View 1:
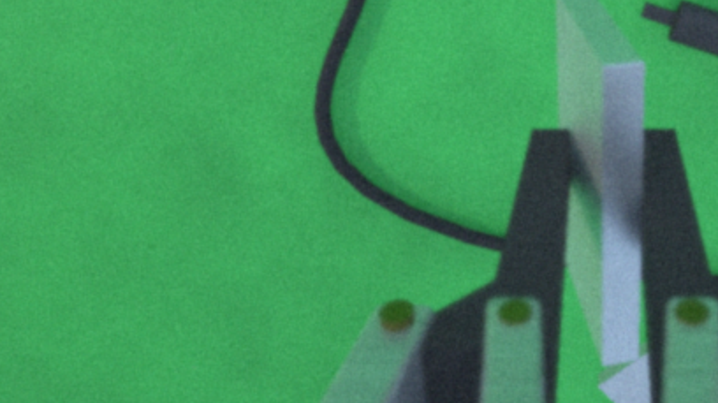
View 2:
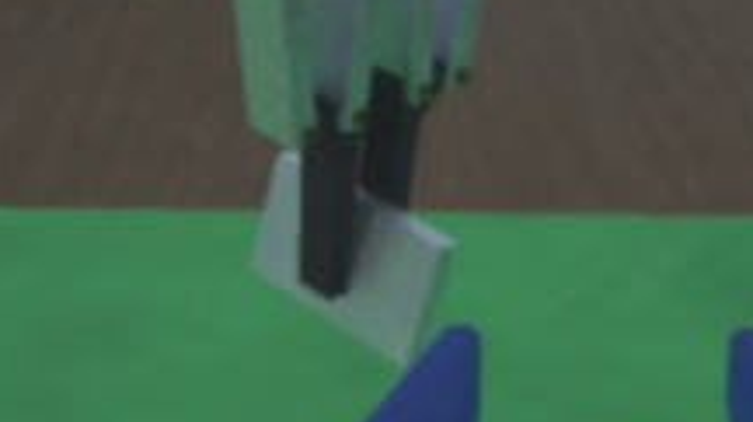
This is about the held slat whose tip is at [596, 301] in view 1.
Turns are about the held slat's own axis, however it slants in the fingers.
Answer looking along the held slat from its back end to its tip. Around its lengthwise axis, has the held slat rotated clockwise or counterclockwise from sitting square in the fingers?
counterclockwise
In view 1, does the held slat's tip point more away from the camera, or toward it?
away
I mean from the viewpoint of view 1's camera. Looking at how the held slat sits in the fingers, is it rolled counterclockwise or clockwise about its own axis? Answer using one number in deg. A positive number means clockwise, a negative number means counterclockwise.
-14.6
